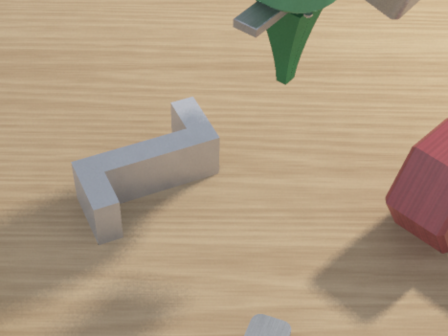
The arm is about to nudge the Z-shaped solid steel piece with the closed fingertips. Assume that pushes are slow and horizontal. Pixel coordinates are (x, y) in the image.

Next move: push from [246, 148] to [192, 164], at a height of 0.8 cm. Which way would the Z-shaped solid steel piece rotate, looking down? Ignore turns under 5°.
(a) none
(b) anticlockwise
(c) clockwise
a
